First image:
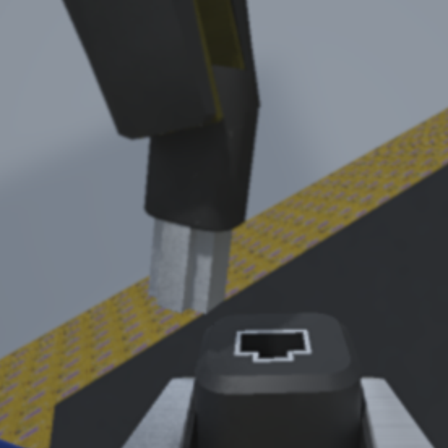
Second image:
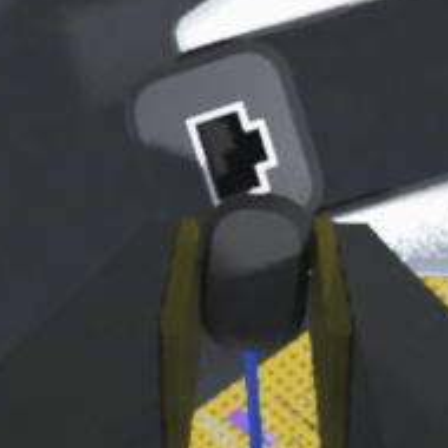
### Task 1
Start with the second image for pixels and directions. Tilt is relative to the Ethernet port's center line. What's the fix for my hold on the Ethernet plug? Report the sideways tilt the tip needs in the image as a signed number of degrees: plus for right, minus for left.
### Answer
-1.7°

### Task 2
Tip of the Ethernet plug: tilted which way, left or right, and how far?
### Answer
1.7° to the right

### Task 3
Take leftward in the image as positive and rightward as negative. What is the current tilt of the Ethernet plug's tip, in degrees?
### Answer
-1.7°

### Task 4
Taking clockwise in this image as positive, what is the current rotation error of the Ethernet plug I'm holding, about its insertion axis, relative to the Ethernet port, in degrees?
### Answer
+23.5°

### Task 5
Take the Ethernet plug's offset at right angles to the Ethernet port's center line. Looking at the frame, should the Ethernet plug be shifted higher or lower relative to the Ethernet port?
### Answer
Higher

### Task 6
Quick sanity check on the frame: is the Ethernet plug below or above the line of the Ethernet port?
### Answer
Below

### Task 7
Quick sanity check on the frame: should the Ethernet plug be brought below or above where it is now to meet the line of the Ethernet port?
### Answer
Above

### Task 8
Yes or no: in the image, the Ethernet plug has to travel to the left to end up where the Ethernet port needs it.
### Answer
Yes

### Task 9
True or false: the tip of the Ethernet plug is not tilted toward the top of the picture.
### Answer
True
